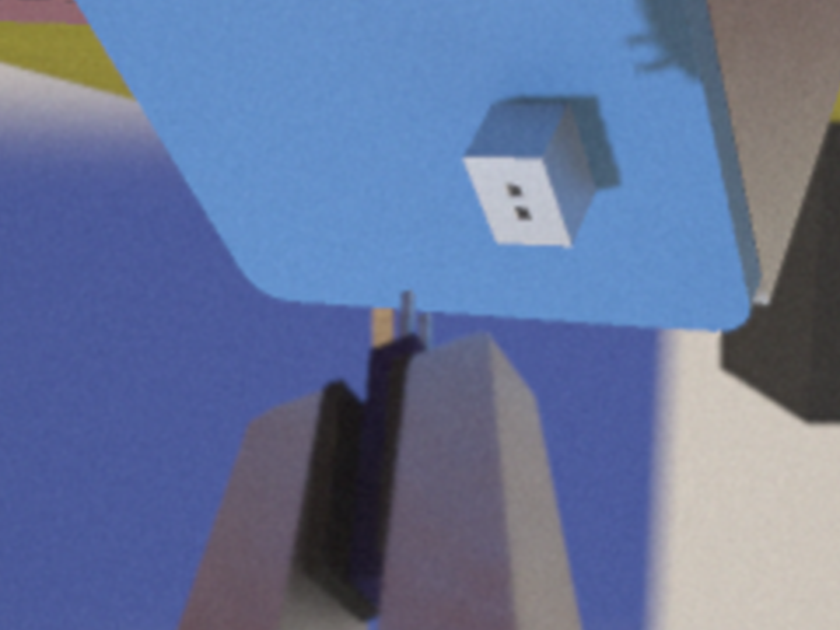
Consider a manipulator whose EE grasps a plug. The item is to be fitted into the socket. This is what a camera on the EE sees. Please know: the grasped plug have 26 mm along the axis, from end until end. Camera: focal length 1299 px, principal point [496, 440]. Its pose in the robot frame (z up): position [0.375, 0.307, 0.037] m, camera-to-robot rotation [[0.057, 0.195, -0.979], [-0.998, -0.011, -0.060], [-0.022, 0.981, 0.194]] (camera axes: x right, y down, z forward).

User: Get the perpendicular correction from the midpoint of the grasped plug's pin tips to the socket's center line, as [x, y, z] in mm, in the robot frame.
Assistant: [-4.3, -1.6, 4.9]
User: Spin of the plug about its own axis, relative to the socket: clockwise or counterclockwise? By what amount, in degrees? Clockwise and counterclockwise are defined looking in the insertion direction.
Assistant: Hard to tell from this view: probably between 9 degrees clockwise and 23 degrees counterclockwise. A closer look or another angle would help.
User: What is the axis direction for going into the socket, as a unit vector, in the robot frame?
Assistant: [-0.64, -0.37, -0.68]
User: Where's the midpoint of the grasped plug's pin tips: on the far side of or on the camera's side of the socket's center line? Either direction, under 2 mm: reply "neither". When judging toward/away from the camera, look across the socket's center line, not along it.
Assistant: Camera's side
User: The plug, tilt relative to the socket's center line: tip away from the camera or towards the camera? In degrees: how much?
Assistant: 14 degrees away
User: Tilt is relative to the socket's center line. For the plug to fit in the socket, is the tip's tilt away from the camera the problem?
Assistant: Yes
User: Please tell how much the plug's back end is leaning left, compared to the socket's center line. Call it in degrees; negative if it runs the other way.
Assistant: -17
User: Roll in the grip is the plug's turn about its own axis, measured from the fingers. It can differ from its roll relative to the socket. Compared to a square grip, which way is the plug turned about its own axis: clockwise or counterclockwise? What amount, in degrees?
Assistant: Hard to tell from this view: probably between 24 degrees clockwise and 8 degrees counterclockwise. A closer look or another angle would help.
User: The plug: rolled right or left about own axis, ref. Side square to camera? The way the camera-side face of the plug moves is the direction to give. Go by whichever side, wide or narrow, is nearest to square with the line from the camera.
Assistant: Left
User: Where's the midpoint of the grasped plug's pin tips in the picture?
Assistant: [417, 305]
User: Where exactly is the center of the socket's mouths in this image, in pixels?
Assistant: [518, 202]
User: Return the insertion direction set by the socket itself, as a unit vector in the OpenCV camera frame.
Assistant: [0.35, -0.78, 0.51]
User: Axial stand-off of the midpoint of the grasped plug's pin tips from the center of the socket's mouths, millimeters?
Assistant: 18 mm
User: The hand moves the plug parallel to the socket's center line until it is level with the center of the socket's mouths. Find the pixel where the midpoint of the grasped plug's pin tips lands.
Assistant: [503, 140]
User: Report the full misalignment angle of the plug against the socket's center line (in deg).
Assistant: 22
